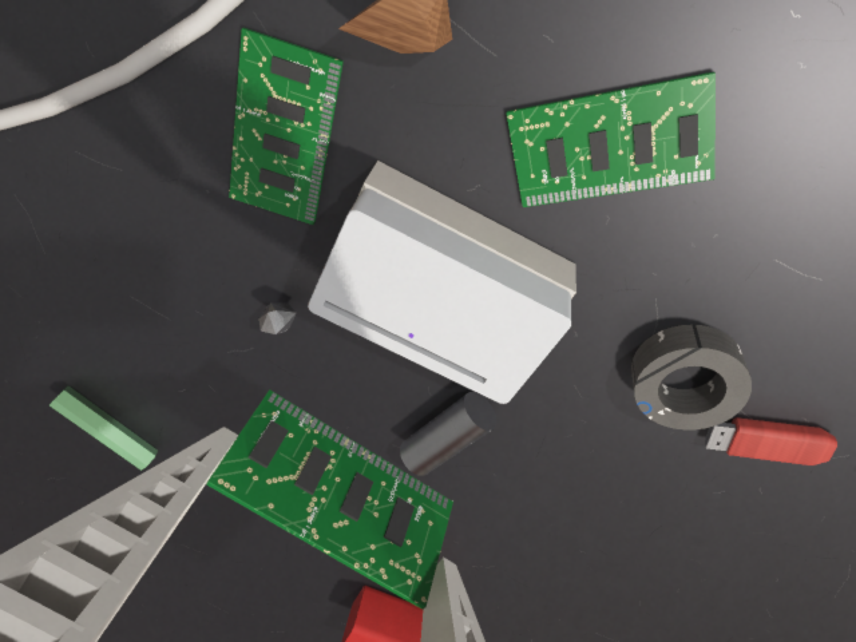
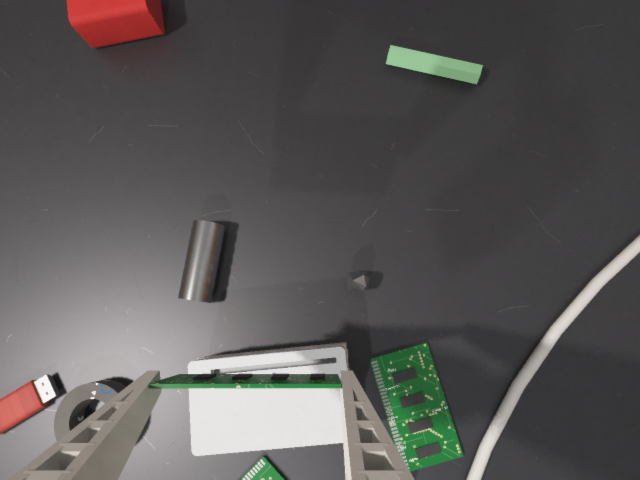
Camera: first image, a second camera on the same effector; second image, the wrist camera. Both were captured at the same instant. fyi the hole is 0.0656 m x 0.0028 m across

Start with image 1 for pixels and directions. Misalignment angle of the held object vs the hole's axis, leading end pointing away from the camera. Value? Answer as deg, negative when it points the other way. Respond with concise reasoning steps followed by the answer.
If it were straight, the held object would be seen about 50° from end-on
It's seen about 50° from end-on
Its tail end leans 50 - 50 = 0°
=> 0
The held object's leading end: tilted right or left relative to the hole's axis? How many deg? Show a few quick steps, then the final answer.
Leading end at (362, 447)
30 mm back along its center line: (325, 531)
If it were straight, that would be at (332, 534)
The difference has a component of 7.7 px left
At about 3.87 px/mm, that's 7.7 / 3.87 = 2.0 mm
Its tail end leans asin(2.0 / 30) = 4° that way, so its leading end points right
=> right, 4 degrees
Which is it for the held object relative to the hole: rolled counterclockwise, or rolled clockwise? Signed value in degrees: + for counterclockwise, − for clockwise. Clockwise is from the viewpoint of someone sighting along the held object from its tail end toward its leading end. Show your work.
Across its leading end, its midline runs from (272, 392) to (448, 500)
Matched to the hole, that would run from (268, 398) to (453, 495)
So it's rolled about 6° clockwise
=> -6
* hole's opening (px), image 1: (406, 343)
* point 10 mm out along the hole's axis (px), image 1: (400, 360)
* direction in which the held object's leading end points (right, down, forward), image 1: [0.23, -0.56, 0.80]
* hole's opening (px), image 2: (273, 366)
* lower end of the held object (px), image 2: (258, 376)
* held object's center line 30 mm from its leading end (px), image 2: (247, 384)
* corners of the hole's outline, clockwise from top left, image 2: (210, 369), (336, 357), (336, 362), (210, 375)
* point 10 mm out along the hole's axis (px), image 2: (269, 368)
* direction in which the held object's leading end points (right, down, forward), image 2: [0.00, 0.19, 0.98]
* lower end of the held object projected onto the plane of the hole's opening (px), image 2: (278, 365)
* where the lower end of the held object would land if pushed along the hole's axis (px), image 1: (399, 340)
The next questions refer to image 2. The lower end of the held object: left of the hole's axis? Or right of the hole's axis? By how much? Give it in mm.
right, 2.7 mm
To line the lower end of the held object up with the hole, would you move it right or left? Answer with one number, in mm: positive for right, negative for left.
-2.7
